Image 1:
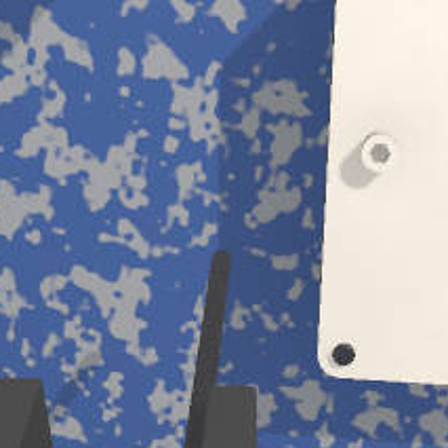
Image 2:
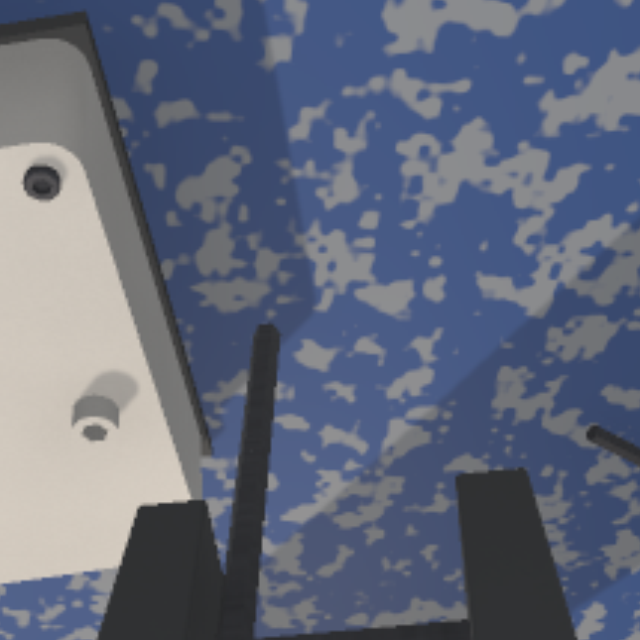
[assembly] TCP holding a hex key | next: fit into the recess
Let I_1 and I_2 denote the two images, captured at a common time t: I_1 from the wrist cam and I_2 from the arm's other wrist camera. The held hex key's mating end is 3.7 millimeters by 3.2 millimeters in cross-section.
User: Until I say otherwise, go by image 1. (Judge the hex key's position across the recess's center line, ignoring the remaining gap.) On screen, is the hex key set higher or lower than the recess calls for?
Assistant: lower

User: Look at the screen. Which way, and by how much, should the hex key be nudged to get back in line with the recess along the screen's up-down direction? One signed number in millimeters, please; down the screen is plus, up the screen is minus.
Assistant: -18 mm

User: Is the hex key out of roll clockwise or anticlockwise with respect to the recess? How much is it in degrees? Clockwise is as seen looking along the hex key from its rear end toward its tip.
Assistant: Clockwise, 0.3°

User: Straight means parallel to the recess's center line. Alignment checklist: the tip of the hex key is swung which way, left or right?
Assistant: left

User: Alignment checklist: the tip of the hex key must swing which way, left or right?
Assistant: right

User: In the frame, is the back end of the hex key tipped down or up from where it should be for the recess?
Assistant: down

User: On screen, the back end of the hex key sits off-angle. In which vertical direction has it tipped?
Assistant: Down

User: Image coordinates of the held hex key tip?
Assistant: [221, 256]

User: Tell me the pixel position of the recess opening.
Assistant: [379, 153]

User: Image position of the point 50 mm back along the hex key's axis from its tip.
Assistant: [198, 428]

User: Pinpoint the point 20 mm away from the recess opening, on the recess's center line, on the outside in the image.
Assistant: [380, 175]

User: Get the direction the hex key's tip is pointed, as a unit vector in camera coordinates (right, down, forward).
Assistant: [0.00, -0.66, 0.75]

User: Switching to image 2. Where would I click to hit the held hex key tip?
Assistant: [267, 333]

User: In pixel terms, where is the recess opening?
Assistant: [94, 432]

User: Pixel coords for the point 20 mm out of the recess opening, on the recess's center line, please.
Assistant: [91, 538]

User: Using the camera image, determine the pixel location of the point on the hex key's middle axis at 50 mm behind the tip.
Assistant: [242, 566]

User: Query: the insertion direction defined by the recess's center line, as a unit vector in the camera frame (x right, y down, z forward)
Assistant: [-0.09, -0.77, 0.63]

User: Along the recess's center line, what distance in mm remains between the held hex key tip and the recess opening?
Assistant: 6 mm

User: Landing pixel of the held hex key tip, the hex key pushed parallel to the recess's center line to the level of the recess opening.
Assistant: [264, 304]

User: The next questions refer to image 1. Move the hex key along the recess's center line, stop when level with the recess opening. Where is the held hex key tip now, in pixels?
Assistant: [225, 248]

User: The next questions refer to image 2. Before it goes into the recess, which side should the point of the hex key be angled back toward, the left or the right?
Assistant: It should be angled back toward the left.

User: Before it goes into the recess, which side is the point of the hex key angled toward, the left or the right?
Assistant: It's angled toward the right.
